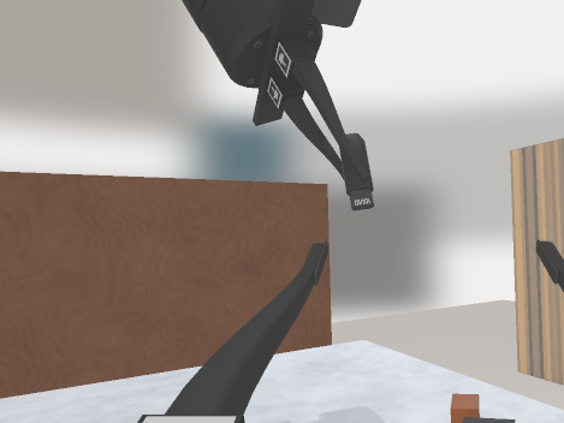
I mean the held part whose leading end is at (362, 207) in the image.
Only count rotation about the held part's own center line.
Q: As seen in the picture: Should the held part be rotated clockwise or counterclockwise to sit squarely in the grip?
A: Clockwise
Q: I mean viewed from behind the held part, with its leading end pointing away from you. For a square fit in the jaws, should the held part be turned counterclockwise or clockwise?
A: Counterclockwise
